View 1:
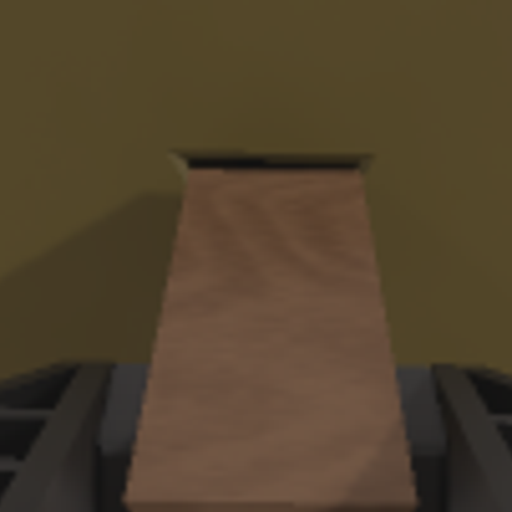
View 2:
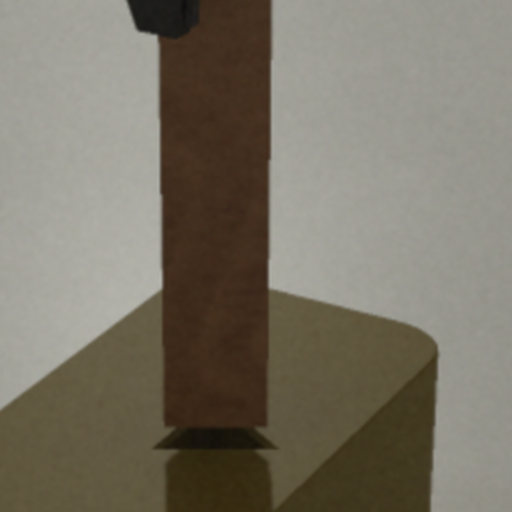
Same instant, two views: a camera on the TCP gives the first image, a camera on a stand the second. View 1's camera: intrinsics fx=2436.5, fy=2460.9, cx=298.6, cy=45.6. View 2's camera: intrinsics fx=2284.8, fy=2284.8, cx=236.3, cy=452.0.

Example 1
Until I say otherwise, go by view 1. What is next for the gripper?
It's lined up and straight, so guide it straight in.
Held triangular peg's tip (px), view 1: [274, 219]
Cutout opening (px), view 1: [271, 212]
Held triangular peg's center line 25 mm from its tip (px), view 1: [273, 301]
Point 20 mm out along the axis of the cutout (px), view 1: [270, 273]
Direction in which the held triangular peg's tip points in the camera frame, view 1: [-0.01, -0.14, 0.99]
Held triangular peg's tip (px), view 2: [215, 412]
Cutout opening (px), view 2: [215, 430]
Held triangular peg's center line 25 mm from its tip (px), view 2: [215, 227]
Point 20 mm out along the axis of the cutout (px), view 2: [214, 285]
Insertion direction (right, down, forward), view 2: [0.00, 0.86, 0.51]
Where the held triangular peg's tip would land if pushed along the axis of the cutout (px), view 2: [215, 429]
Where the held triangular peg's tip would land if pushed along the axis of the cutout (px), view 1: [274, 212]
